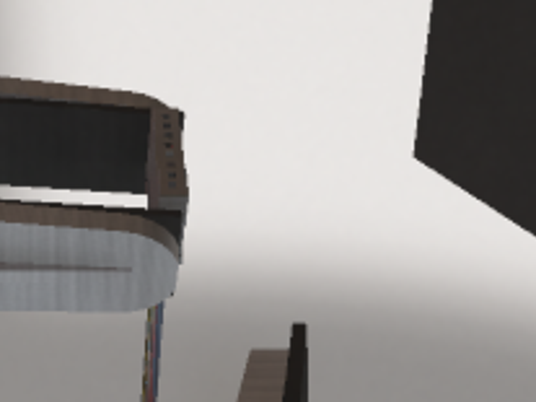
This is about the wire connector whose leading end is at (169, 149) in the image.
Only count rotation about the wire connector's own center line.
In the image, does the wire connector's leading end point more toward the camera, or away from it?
toward

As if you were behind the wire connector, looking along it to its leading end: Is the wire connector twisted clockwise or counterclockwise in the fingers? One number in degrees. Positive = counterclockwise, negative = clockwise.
-5.0
